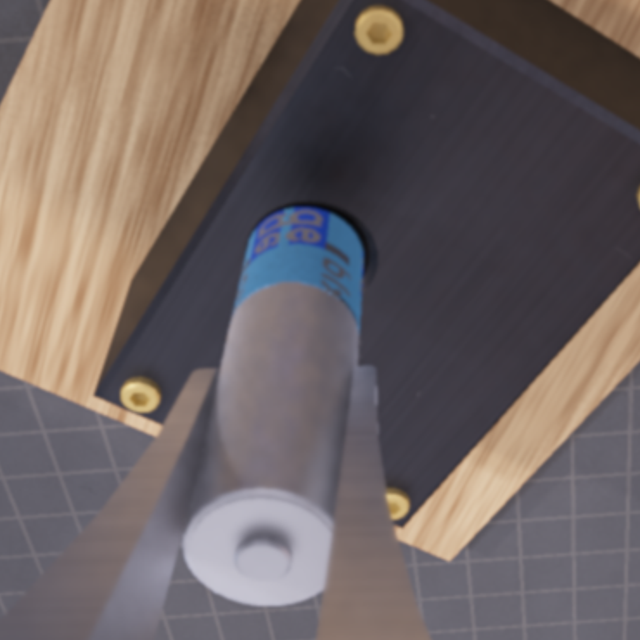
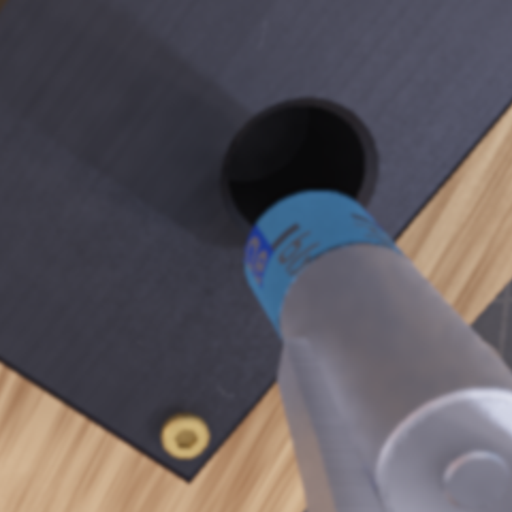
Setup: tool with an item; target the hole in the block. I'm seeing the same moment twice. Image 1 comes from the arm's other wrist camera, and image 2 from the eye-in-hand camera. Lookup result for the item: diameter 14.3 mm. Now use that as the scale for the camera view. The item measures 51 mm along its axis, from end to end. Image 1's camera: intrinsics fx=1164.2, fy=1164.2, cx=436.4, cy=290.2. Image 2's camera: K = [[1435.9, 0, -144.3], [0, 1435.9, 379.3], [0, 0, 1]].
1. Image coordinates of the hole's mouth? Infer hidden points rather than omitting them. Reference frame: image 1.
(311, 258)
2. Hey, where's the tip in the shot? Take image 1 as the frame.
(305, 256)
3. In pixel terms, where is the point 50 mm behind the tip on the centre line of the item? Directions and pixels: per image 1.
(264, 552)
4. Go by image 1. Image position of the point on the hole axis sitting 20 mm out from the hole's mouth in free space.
(301, 351)
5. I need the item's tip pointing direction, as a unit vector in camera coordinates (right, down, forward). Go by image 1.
[-0.02, -0.54, 0.84]
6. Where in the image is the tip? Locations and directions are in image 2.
(310, 253)
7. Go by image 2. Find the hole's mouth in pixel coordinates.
(299, 175)
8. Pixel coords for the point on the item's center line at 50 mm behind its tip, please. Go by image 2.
(471, 474)
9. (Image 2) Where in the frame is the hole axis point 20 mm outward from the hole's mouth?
(348, 225)
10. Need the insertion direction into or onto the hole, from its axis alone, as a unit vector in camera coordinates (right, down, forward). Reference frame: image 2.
[0.04, -0.38, 0.92]
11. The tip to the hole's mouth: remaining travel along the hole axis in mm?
9 mm
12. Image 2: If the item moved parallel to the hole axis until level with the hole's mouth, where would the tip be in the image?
(290, 229)
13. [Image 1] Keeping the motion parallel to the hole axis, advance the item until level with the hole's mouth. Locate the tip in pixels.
(310, 217)
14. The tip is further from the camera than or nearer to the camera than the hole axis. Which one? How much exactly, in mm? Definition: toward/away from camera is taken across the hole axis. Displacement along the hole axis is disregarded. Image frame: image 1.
Nearer, 6 mm
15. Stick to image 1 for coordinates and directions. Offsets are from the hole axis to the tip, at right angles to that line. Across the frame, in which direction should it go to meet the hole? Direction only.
right
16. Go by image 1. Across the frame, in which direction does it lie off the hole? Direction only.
left
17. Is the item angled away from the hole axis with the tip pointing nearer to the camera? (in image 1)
No
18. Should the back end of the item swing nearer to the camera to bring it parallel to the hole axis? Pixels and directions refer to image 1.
No
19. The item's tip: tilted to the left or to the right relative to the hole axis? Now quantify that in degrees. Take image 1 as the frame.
Right, 1°
